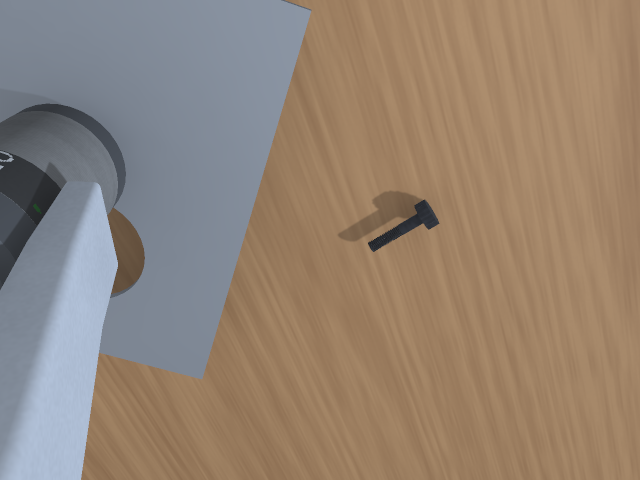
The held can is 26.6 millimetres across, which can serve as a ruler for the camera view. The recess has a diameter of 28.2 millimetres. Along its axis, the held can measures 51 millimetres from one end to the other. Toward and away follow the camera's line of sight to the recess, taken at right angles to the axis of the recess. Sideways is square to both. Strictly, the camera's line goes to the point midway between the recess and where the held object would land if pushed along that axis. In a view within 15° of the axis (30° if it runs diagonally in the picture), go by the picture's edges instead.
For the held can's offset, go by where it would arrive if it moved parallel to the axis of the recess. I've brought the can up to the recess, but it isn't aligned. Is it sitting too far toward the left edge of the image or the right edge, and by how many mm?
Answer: The left edge, 16 mm
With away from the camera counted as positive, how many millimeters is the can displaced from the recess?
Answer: -16 mm
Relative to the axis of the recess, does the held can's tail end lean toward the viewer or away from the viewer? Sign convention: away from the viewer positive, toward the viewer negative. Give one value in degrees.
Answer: -1
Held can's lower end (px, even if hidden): [66, 162]
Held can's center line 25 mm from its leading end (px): [11, 211]
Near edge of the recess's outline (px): [121, 213]
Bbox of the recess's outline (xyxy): [25, 195, 144, 299]
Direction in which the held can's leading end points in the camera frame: [0.00, -0.47, 0.88]
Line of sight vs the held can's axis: 31°
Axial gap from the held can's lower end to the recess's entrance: 2 mm
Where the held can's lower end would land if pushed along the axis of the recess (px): [70, 159]
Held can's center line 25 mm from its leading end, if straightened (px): [8, 211]
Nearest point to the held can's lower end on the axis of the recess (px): [82, 253]
